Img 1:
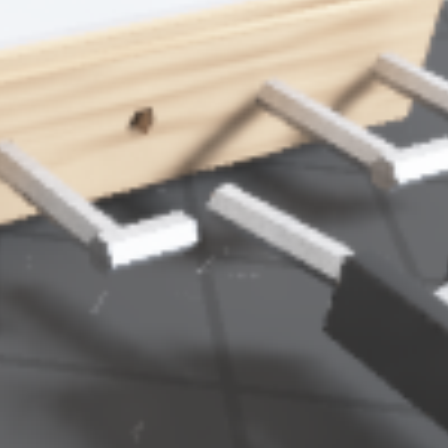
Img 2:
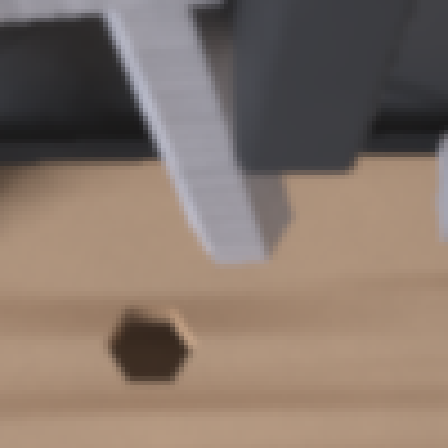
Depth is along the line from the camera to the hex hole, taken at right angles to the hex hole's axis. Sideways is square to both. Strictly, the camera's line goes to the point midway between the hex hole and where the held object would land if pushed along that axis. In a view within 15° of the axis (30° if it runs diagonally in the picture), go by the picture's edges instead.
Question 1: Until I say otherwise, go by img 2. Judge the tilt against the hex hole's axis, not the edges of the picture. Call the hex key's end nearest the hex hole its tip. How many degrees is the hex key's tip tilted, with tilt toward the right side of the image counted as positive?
8.5°
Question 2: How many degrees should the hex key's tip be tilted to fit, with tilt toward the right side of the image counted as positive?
-8.5°
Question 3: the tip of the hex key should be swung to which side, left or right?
left
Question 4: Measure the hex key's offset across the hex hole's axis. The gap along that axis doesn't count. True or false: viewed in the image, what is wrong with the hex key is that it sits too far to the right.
True
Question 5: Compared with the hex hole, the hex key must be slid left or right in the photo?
Left
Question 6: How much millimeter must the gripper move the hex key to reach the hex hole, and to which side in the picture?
7.4 mm to the left
